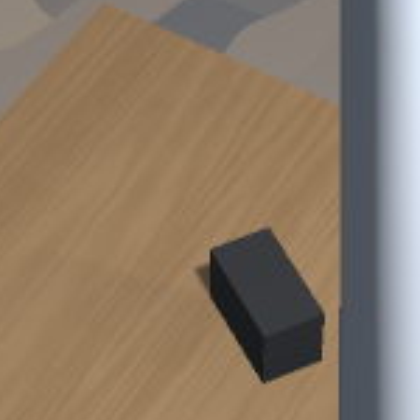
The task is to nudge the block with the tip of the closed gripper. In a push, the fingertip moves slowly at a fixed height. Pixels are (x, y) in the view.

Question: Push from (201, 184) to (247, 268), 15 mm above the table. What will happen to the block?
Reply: It slides along with almost no turn.
